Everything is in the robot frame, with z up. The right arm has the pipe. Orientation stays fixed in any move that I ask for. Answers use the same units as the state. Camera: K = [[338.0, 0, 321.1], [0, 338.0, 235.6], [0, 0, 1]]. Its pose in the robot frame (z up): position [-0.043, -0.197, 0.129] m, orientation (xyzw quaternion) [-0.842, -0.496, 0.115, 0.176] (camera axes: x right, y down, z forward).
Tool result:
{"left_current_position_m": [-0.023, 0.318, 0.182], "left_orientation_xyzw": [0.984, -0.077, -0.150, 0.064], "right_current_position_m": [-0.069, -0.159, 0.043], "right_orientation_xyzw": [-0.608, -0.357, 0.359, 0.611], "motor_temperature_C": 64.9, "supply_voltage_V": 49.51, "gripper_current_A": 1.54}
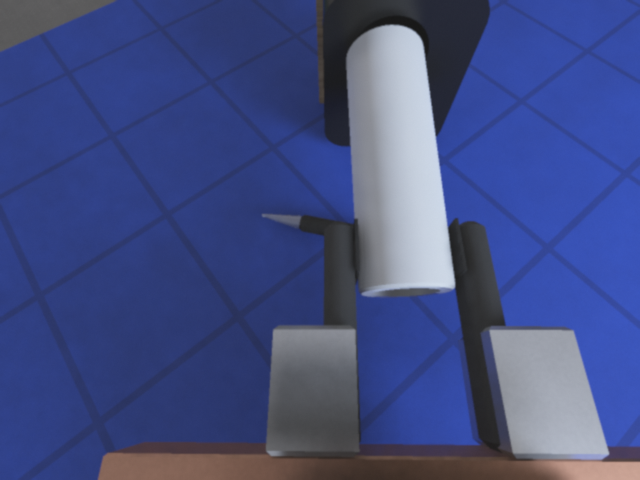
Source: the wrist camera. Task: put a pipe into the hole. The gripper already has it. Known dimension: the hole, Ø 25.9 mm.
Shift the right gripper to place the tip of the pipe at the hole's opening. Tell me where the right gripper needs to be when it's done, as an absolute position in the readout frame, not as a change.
[-0.070, -0.156, 0.043]
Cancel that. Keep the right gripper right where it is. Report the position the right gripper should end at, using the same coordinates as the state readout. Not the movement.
[-0.069, -0.159, 0.043]
